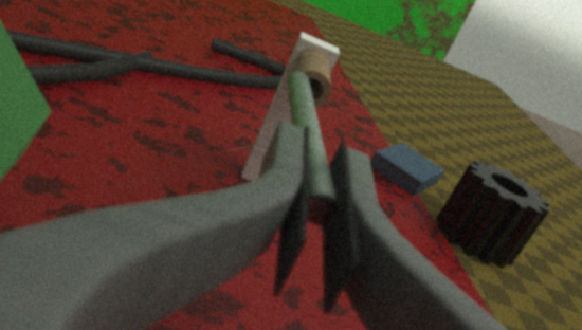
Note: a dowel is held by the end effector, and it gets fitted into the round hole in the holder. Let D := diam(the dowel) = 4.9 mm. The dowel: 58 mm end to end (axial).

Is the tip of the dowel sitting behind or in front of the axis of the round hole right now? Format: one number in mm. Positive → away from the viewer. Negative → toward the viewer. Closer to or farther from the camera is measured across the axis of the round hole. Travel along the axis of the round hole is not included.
-2.2

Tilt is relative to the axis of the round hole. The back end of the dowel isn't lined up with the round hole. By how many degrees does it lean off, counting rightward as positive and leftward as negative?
+5°

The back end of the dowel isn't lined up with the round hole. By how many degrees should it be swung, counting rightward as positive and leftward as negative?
-5°
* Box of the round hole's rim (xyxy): [299, 78, 323, 101]
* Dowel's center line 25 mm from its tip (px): (304, 122)
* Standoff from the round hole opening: 1.8 mm
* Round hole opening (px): (311, 89)
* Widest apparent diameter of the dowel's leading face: 22 px
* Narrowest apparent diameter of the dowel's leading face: 21 px
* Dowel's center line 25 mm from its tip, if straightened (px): (294, 123)
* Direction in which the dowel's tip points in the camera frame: [-0.08, -0.43, 0.90]
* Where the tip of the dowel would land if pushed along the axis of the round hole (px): (298, 79)

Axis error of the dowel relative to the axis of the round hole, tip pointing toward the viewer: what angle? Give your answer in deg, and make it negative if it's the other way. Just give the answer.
-1
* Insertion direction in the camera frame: [0.00, -0.43, 0.90]
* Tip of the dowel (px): (297, 82)
